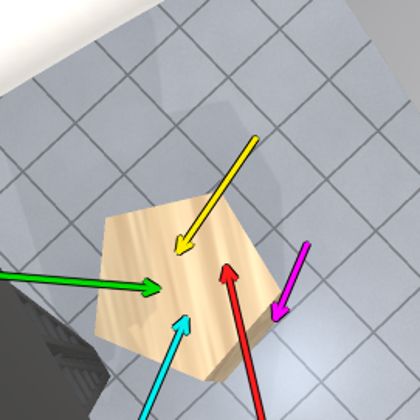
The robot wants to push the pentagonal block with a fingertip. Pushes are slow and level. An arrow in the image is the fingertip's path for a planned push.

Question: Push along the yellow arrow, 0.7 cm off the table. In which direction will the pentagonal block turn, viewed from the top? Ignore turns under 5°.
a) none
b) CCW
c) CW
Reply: b
